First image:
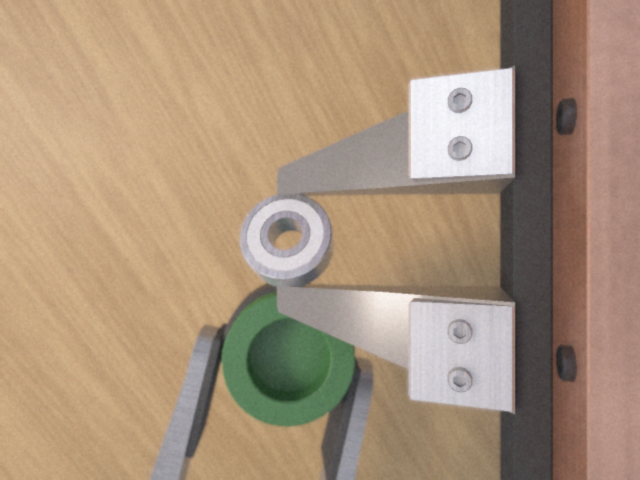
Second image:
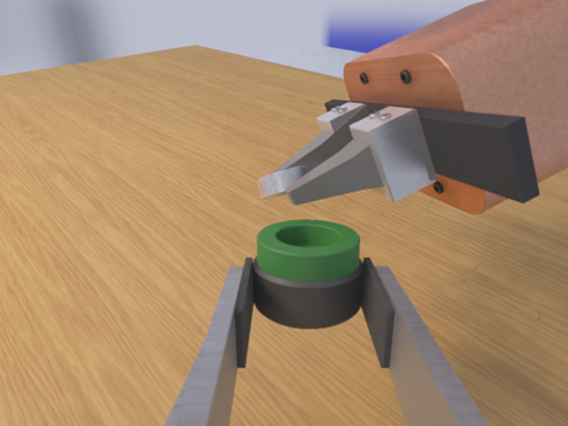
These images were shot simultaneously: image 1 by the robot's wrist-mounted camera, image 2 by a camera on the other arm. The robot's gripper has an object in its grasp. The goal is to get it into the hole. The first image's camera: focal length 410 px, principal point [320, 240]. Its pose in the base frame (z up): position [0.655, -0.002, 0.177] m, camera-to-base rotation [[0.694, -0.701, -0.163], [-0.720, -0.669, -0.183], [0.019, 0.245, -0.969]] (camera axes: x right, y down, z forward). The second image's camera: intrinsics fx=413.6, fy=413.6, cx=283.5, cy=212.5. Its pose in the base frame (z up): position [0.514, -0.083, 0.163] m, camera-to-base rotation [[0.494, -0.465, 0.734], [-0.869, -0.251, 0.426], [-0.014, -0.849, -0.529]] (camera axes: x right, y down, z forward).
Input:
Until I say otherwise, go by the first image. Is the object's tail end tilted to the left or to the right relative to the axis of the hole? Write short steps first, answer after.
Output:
Leading end at [290, 246]
10 mm back along its center line: [282, 228]
If it were straight, that would be at [291, 246]
The difference has a component of 8.9 px to the left
At about 4.83 px/mm, that's 8.9 / 4.83 = 1.8 mm
Its tail end leans asin(1.8 / 10) = 10° that way, so its leading end points to the right
So: left
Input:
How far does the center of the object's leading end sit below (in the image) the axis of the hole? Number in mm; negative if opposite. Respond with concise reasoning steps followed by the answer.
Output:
Leading end at [290, 246], hole at [289, 360]
Gap along the axis ≈ 7.0 mm
Pushed straight in, it lands at [290, 245]
Its miss has a component of 115.0 px toward the top of the picture
Scale that way ≈ 4.03 px/mm
Offset = 115.0 / 4.03 = 28.5 mm
So: -28.5
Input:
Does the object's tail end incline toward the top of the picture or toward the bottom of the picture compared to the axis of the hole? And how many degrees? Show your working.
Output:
Leading end at [290, 246]
10 mm back along its center line: [282, 228]
If it were straight, that would be at [291, 246]
The difference has a component of 18.3 px toward the top of the picture
At about 4.81 px/mm, that's 18.3 / 4.81 = 3.8 mm
Its tail end leans asin(3.8 / 10) = 22° that way, so its leading end points toward the bottom of the picture
So: 22° up
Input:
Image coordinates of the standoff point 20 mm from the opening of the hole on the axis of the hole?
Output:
[291, 390]
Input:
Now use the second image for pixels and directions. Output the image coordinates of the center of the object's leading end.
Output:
[287, 192]
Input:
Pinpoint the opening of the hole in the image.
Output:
[308, 234]
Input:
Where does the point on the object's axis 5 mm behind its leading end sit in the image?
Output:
[283, 180]
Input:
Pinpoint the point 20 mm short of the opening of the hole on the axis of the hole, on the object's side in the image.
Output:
[309, 173]
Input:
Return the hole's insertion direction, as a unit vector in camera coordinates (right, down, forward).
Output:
[0.00, 0.96, 0.30]
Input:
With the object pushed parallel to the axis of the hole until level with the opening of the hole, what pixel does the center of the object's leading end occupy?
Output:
[287, 210]
